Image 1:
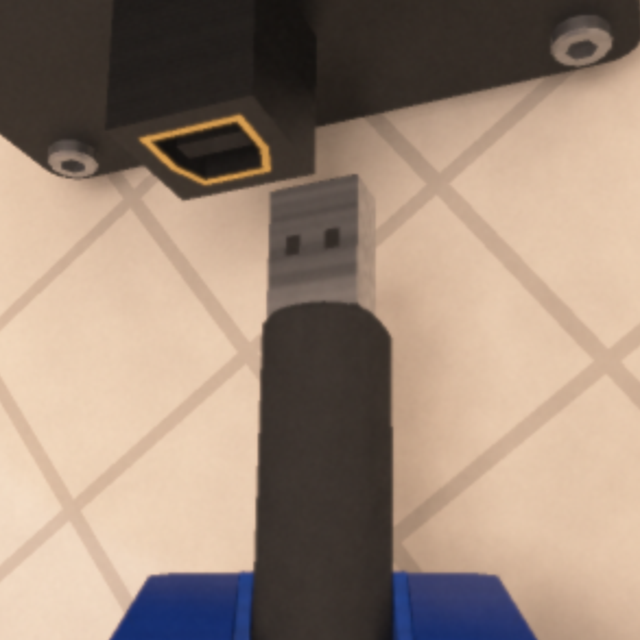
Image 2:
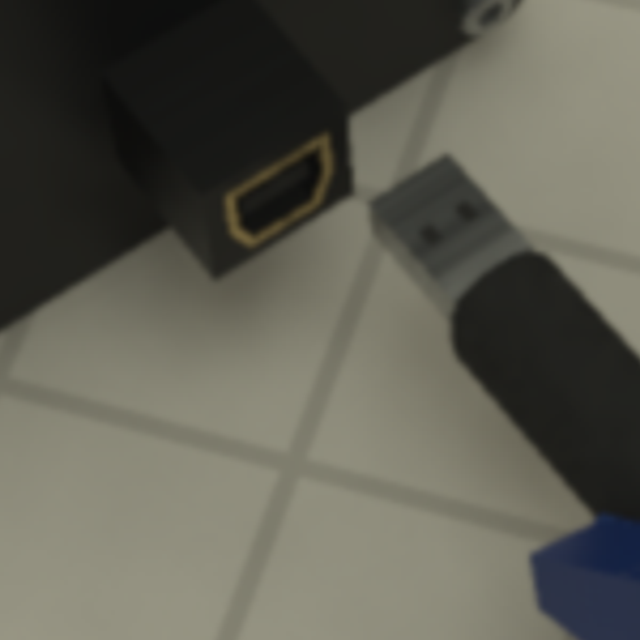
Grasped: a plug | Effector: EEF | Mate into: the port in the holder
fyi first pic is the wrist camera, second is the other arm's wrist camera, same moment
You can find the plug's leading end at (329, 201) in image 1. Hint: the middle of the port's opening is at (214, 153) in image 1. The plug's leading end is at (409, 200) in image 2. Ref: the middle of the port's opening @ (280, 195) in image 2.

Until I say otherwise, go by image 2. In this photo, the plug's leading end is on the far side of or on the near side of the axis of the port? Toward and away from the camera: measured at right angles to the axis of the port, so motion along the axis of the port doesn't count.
far side
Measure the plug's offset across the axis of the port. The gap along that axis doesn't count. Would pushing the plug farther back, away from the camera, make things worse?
Yes
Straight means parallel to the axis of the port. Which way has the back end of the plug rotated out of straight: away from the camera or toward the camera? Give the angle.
Toward the camera, 2°
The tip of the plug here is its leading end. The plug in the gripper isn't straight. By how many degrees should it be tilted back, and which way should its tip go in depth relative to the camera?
2°, tip toward the camera
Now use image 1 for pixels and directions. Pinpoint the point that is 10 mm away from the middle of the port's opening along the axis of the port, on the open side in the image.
(210, 257)
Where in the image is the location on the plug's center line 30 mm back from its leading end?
(324, 538)
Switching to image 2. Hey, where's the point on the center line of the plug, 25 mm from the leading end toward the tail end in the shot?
(598, 415)
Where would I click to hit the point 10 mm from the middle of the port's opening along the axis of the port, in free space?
(352, 282)
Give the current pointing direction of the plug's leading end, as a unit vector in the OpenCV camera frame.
[-0.60, -0.63, 0.49]
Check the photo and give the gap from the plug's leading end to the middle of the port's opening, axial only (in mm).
4.4 mm
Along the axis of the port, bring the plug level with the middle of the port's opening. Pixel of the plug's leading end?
(377, 164)
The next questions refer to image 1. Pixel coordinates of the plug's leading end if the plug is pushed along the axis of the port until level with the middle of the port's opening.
(329, 156)
